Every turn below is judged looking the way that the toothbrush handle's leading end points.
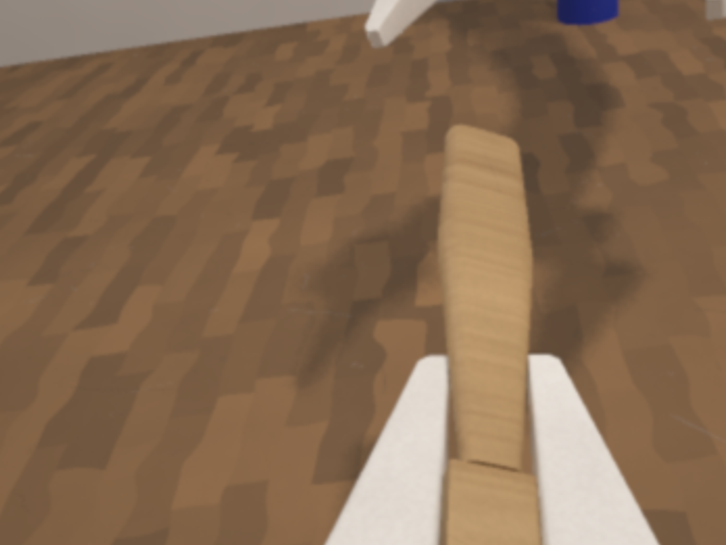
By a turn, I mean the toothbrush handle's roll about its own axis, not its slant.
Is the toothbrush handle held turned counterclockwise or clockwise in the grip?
Clockwise
